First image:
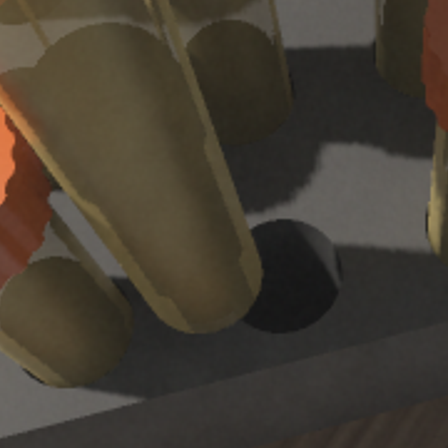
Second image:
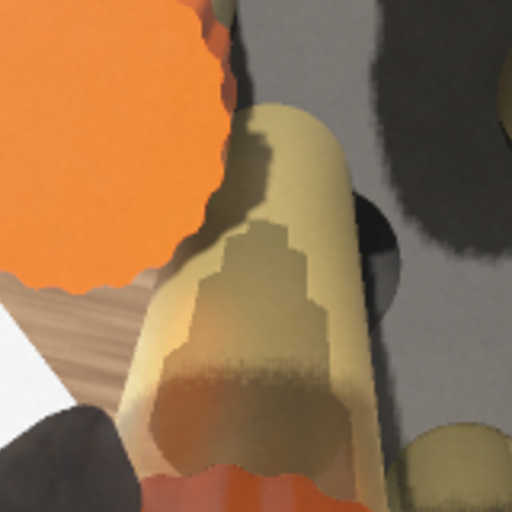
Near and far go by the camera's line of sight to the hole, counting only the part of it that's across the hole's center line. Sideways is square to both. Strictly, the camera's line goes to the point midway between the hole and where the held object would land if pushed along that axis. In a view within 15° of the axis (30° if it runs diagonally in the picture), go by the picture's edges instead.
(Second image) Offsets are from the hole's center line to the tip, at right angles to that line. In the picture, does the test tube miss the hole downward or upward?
It misses upward in the picture.
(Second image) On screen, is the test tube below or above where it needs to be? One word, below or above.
above
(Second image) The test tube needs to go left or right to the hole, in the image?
Right
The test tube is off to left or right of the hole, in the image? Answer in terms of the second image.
Left
